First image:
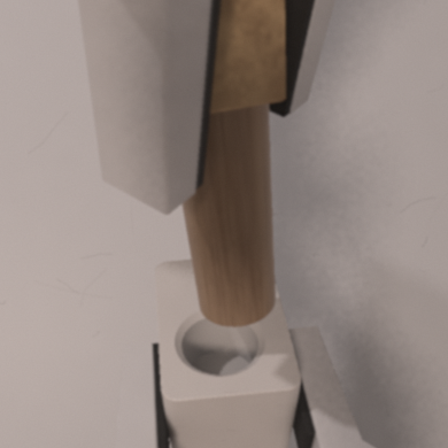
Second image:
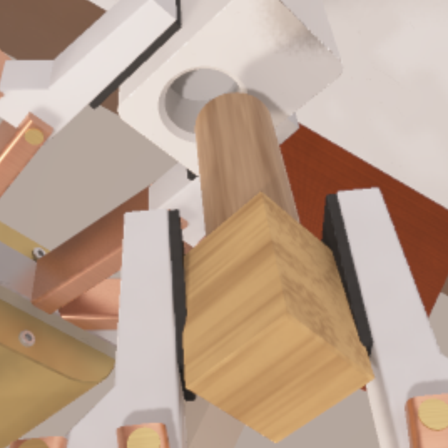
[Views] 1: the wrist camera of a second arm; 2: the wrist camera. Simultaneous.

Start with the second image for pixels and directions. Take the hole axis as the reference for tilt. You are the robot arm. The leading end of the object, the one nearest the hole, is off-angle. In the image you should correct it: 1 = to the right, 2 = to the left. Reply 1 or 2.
1
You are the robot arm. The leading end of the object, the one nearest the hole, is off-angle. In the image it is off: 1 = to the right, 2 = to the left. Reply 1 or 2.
2
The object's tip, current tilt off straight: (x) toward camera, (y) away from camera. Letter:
y
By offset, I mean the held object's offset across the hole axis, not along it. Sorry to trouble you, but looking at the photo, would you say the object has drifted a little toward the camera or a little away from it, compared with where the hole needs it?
away
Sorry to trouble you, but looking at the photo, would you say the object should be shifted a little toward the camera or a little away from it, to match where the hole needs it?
toward
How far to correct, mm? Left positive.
6.1 mm
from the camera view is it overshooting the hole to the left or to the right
to the right
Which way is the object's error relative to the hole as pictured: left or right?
Right
